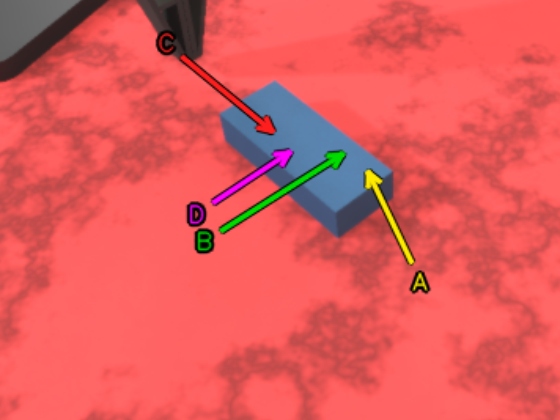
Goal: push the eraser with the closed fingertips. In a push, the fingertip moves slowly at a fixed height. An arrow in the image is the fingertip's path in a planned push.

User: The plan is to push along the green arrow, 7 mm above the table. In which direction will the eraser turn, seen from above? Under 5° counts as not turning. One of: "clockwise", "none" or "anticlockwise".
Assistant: anticlockwise
